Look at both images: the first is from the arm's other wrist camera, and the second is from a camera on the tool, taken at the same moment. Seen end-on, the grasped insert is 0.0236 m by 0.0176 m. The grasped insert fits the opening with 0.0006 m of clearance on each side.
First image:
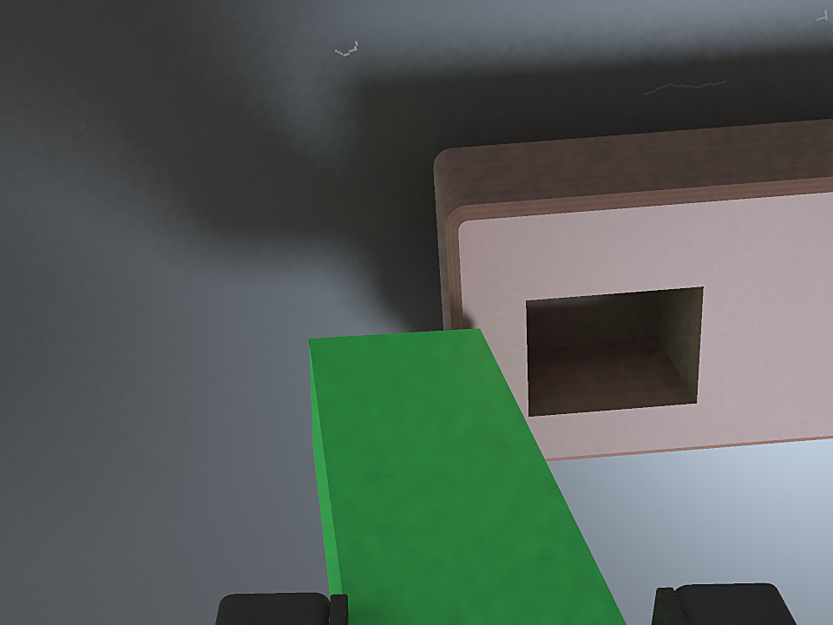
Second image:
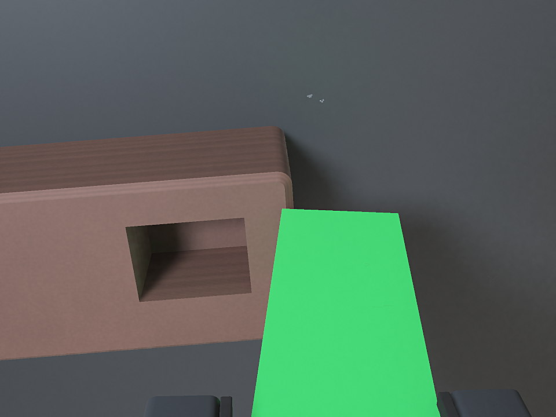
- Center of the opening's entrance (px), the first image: (613, 353)
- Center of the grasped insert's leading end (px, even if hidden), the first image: (394, 385)
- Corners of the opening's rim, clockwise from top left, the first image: (525, 300), (703, 286), (696, 403), (528, 416)
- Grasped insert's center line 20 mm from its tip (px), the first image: (416, 462)
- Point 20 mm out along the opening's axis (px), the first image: (649, 426)
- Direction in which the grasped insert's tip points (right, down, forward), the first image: [-0.15, -0.41, 0.90]
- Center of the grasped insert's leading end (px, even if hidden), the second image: (337, 245)
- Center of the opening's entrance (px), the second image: (190, 260)
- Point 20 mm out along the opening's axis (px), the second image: (182, 315)
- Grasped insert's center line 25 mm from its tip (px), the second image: (339, 313)
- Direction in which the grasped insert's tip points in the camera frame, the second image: [0.07, -0.44, 0.90]
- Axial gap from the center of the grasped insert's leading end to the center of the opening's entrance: 1.4 mm
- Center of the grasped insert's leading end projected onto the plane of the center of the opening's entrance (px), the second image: (336, 242)
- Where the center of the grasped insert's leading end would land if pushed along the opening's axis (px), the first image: (394, 381)

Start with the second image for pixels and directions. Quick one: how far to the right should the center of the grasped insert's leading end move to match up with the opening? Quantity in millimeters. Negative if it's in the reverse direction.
-31.4

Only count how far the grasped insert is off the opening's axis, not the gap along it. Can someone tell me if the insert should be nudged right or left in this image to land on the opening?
It should be nudged left.

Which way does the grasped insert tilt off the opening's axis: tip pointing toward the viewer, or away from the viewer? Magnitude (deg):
0°

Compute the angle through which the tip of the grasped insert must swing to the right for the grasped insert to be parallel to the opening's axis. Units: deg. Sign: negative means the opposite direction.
-6

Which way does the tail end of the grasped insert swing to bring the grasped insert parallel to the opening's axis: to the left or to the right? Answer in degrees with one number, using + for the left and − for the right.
-6

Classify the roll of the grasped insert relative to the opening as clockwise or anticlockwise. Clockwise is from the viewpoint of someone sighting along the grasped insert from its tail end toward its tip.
Clockwise

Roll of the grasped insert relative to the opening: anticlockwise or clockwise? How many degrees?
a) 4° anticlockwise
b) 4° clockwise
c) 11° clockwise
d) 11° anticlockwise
b

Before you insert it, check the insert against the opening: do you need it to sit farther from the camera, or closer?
Farther

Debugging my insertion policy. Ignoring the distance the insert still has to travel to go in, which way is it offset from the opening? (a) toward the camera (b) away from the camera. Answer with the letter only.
a

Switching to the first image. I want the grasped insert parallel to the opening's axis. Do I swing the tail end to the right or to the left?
Left

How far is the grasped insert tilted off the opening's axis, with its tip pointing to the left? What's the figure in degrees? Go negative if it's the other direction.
6
